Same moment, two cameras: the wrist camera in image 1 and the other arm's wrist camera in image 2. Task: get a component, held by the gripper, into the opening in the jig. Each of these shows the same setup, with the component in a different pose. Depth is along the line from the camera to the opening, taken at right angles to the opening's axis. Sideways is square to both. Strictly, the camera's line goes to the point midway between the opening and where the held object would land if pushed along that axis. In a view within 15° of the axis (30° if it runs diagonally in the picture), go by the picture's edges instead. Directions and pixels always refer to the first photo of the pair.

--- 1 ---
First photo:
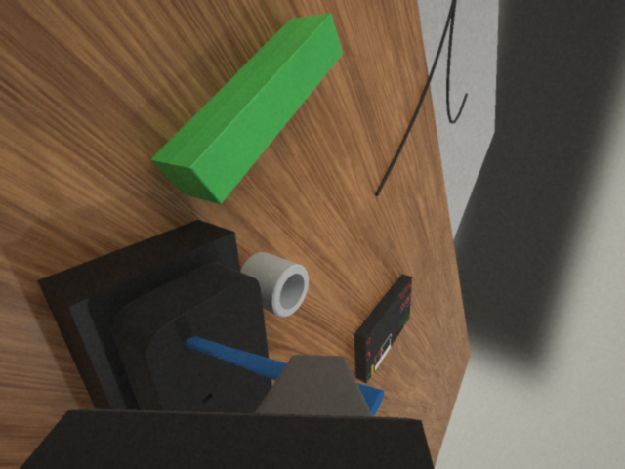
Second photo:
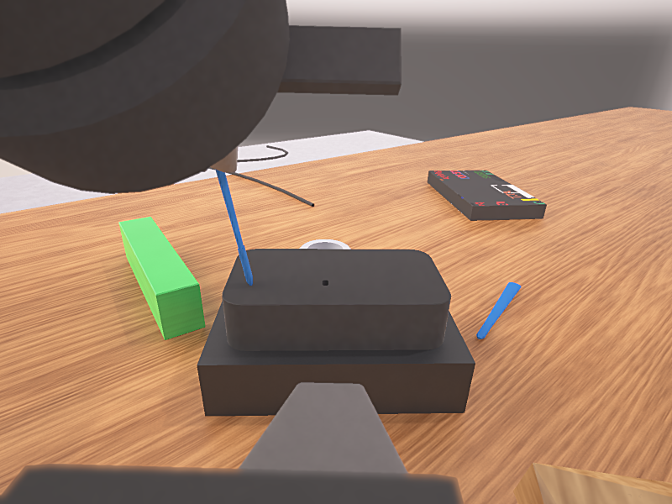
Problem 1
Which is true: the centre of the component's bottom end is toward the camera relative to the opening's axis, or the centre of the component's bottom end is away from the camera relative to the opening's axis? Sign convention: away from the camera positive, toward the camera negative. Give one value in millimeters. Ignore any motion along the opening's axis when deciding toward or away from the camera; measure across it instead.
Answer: -31.3
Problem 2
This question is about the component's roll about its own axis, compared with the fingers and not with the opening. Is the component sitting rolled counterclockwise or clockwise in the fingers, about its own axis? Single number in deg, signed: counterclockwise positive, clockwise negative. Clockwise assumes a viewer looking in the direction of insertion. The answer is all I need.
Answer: 1
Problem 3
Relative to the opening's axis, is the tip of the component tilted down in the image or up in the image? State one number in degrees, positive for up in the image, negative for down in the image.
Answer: -8
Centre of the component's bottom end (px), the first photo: (188, 340)
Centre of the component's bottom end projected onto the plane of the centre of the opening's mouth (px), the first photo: (187, 340)
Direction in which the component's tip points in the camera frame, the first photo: [-0.84, -0.03, 0.55]

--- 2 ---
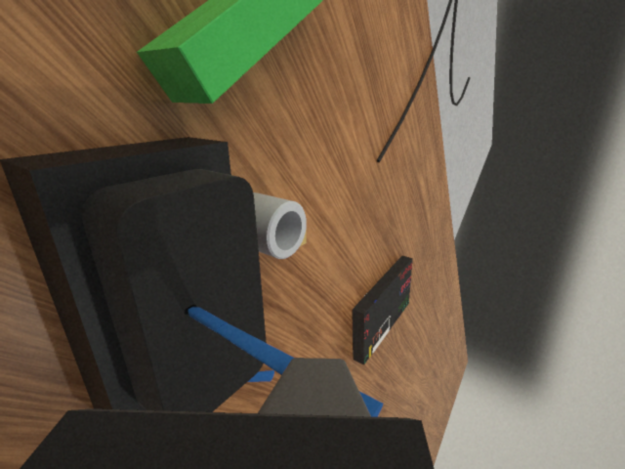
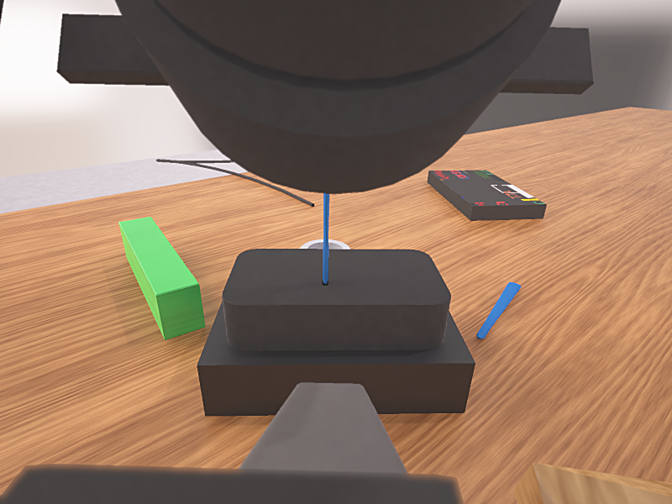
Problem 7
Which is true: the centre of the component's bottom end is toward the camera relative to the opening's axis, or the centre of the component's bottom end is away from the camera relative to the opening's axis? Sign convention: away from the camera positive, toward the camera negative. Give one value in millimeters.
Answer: 0.0
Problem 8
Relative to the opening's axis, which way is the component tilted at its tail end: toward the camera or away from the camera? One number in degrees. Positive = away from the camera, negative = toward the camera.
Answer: 0
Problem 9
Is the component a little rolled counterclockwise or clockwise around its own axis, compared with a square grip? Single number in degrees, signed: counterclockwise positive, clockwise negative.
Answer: 0
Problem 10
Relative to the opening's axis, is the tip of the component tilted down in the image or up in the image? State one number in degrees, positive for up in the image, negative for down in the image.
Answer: 0
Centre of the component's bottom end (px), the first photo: (190, 309)
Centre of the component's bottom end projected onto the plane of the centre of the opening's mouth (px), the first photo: (190, 309)
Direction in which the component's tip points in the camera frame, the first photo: [-0.81, -0.23, 0.54]

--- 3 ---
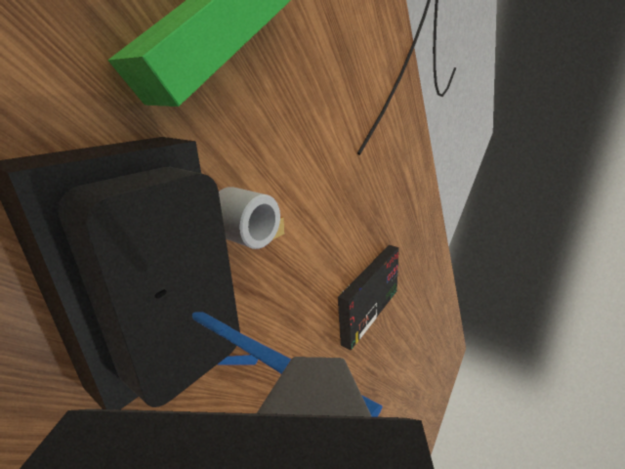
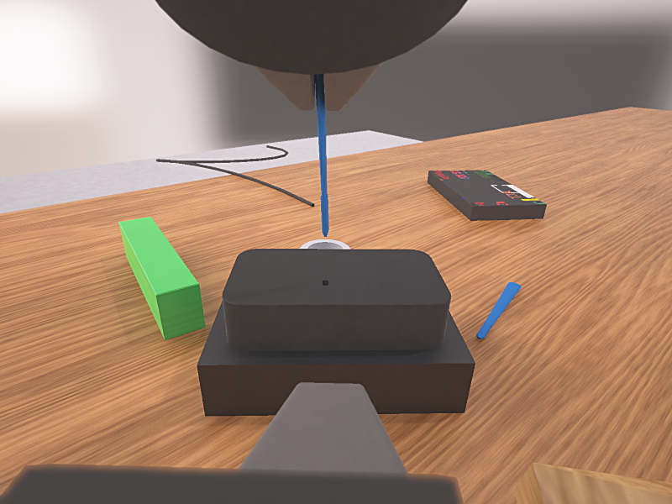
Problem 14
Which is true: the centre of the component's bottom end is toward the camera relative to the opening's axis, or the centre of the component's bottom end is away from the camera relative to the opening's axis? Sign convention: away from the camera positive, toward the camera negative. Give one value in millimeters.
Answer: -0.1
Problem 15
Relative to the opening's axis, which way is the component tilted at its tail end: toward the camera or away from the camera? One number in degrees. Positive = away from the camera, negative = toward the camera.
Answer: -3
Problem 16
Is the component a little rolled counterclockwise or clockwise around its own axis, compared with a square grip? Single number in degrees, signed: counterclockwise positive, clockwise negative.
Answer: -13
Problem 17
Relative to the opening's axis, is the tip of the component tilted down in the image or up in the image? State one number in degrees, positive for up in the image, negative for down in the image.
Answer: 0
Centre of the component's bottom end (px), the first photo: (194, 313)
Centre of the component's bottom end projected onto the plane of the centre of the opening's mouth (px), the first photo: (160, 293)
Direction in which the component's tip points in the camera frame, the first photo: [-0.80, -0.20, 0.57]

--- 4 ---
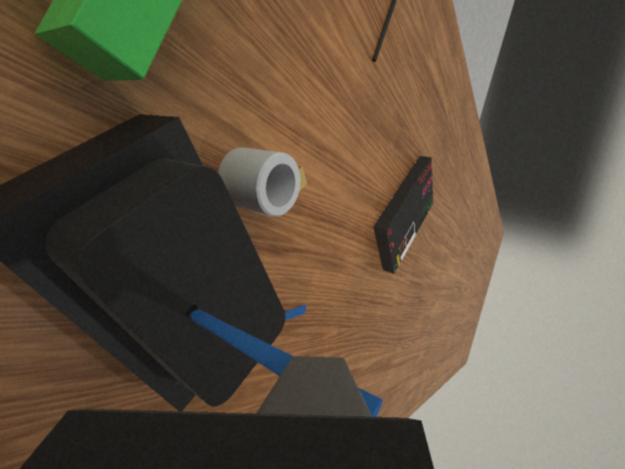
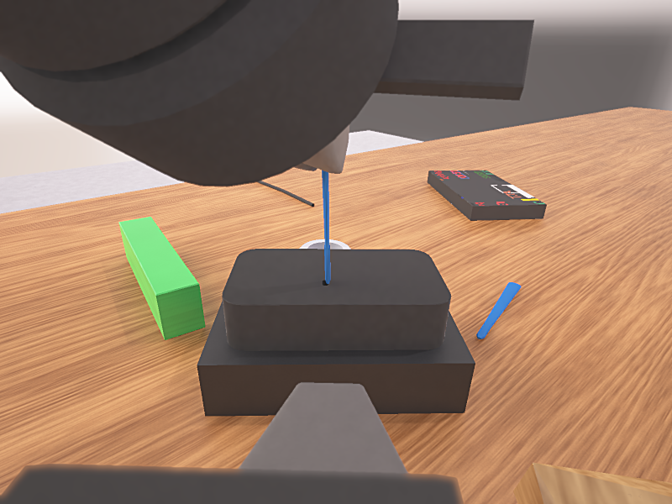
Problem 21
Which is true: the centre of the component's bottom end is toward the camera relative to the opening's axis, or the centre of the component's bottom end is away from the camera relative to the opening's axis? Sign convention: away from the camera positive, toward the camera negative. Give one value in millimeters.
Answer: 1.1
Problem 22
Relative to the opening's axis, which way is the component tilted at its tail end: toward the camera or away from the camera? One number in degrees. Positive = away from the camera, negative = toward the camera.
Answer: -2
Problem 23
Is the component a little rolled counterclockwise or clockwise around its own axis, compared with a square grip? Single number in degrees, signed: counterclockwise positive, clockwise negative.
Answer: 20
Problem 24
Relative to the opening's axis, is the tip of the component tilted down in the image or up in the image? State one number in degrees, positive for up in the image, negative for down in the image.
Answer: -1
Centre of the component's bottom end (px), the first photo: (193, 313)
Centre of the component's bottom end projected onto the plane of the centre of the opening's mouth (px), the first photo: (192, 313)
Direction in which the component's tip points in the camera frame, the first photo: [-0.81, -0.20, 0.56]

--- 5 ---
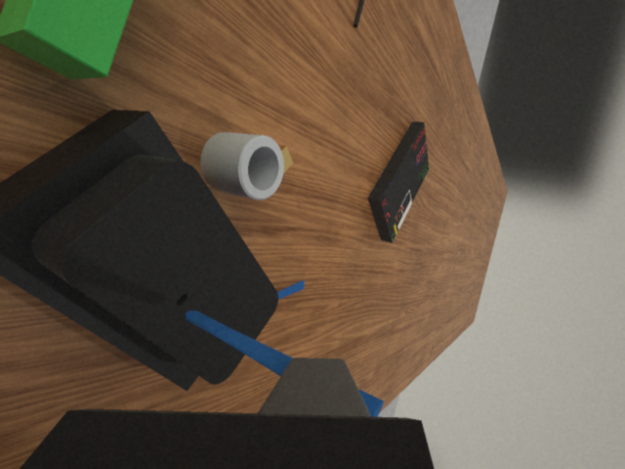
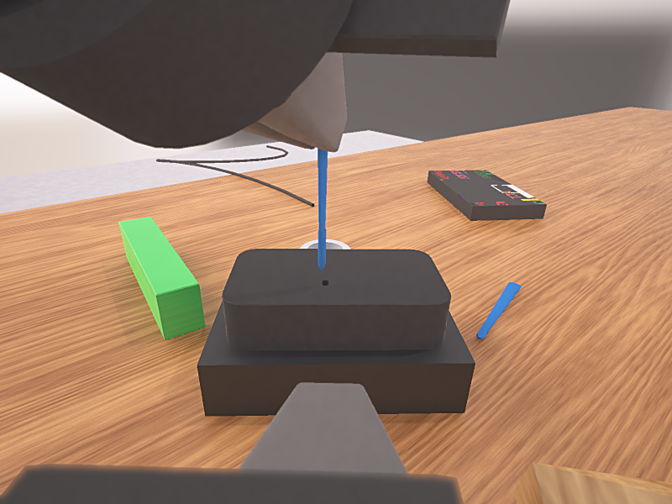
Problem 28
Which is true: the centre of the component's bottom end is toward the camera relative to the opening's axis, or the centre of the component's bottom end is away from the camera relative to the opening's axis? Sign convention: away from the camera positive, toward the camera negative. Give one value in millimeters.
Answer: -2.3
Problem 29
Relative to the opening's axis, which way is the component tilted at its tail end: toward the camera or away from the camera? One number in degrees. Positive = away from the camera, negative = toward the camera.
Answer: 0
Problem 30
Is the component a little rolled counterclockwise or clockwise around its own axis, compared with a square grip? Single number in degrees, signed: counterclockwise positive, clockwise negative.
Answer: 3
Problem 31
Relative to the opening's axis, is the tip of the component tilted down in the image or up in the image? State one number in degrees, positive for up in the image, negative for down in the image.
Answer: -1
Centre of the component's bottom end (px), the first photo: (187, 313)
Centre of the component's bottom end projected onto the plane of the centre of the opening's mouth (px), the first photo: (173, 305)
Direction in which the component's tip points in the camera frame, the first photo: [-0.83, -0.21, 0.52]

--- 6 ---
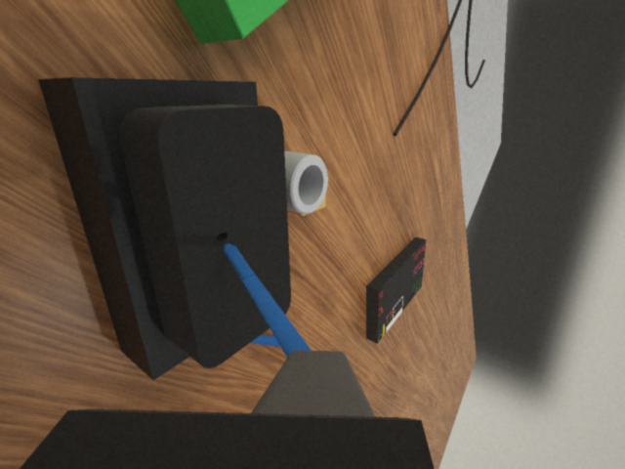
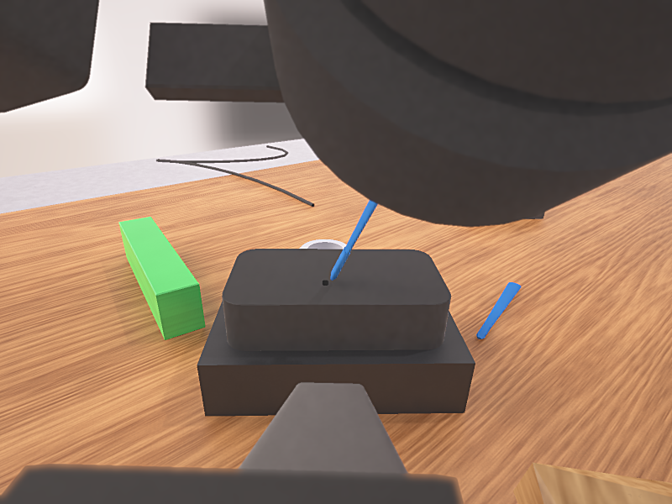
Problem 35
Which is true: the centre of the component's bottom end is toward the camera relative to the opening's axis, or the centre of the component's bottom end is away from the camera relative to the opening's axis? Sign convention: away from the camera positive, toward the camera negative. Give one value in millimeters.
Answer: 1.9
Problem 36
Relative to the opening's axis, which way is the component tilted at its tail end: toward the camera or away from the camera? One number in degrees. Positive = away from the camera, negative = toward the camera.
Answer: 0
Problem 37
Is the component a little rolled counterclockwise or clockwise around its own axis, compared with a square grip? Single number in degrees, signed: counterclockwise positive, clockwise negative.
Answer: 2
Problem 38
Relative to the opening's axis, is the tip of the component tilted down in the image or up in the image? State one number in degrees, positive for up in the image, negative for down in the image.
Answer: 25
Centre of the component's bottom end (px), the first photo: (227, 245)
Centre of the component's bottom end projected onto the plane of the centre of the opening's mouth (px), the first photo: (223, 243)
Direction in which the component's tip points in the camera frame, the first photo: [-0.57, -0.60, 0.55]
